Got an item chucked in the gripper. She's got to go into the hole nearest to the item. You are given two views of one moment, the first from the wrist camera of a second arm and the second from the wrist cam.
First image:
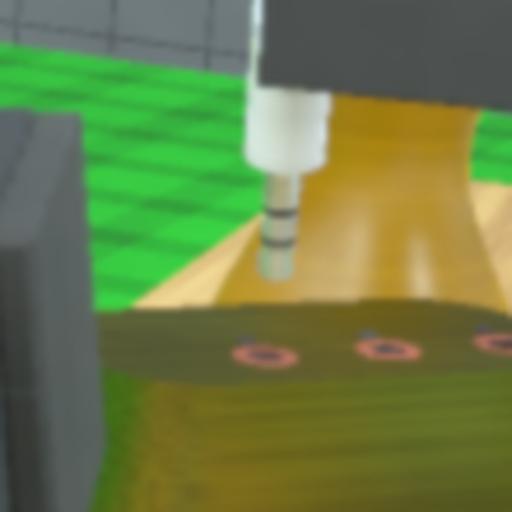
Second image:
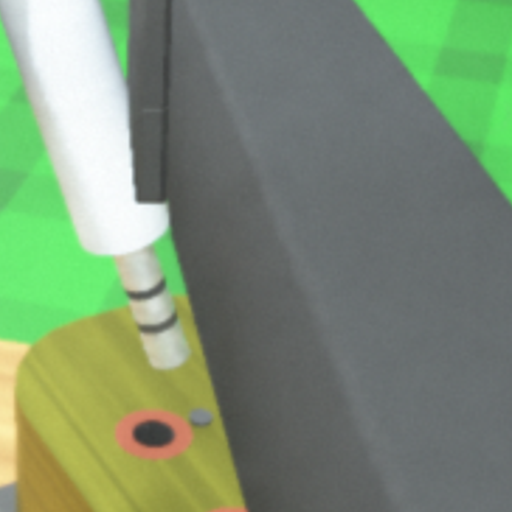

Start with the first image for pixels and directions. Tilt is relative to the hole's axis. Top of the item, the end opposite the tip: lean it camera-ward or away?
Away
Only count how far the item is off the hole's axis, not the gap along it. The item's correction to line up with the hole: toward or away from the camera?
Toward
